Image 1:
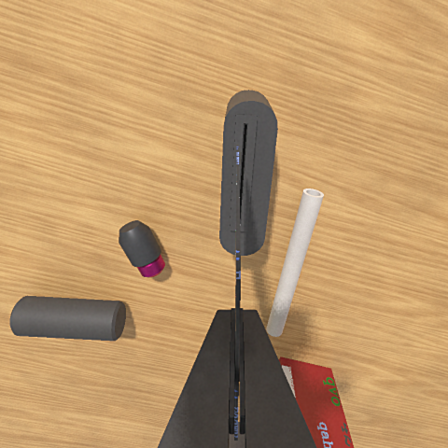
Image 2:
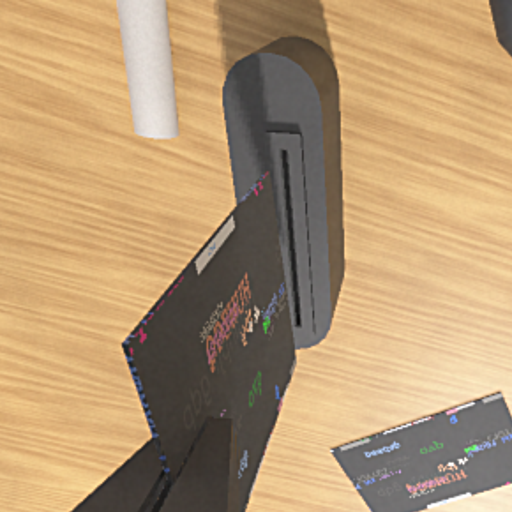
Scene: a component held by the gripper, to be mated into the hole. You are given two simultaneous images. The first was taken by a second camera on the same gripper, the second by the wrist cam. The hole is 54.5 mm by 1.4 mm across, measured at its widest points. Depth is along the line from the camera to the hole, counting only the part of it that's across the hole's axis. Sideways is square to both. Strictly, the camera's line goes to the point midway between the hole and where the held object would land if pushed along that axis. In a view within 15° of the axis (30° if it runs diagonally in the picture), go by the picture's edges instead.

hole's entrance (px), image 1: [242, 178]
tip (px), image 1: [237, 202]
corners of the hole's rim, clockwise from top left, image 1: [244, 126], [247, 126], [240, 223], [237, 222]
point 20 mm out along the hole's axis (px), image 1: [242, 194]
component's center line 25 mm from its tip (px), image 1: [237, 231]
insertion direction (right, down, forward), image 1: [0.00, -0.49, 0.87]
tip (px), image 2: [283, 275]
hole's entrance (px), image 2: [291, 245]
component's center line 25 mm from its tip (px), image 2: [262, 317]
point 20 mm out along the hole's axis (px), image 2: [278, 272]
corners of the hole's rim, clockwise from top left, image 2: [281, 153], [286, 153], [300, 323], [295, 322]
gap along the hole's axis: 25.4 mm
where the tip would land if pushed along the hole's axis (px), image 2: [299, 240]
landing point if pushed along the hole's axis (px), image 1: [237, 181]

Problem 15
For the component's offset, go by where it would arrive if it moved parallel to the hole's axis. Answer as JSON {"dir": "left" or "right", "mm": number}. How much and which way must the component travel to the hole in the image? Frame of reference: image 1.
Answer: {"dir": "right", "mm": 2.6}

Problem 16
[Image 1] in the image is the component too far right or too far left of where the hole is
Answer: too far left

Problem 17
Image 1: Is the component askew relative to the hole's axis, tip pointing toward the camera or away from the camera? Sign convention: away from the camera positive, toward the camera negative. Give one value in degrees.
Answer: -1

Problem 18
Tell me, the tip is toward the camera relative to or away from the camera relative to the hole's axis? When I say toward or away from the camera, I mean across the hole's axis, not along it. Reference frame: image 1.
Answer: away

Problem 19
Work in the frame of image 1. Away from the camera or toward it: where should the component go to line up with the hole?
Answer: Toward it

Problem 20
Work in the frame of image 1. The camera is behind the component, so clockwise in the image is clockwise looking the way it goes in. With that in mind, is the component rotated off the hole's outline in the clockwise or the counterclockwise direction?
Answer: It's rotated off in the counterclockwise direction.

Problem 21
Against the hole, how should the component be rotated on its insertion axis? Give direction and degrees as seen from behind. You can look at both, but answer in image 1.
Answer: Clockwise 3°
